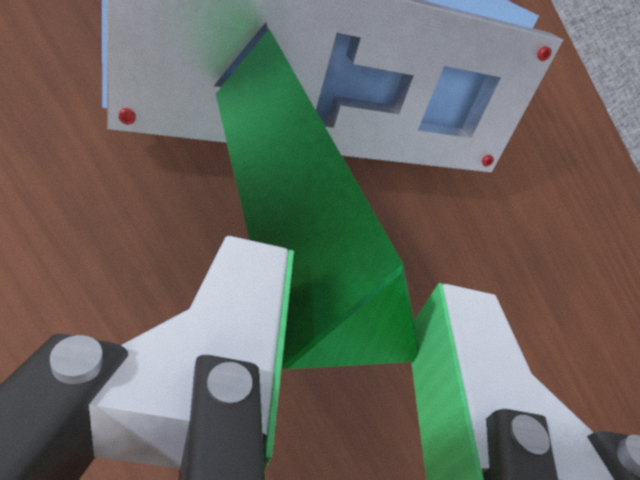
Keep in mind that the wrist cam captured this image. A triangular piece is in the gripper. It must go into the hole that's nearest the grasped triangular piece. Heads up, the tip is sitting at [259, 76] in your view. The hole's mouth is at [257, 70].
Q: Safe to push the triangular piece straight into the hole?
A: Yes. It's lined up and straight, so push it straight in.
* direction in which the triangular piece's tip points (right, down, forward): [-0.25, -0.63, 0.73]
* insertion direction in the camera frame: [-0.25, -0.63, 0.73]
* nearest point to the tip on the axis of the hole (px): [260, 76]
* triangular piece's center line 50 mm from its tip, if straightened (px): [297, 165]
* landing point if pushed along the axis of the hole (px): [256, 69]
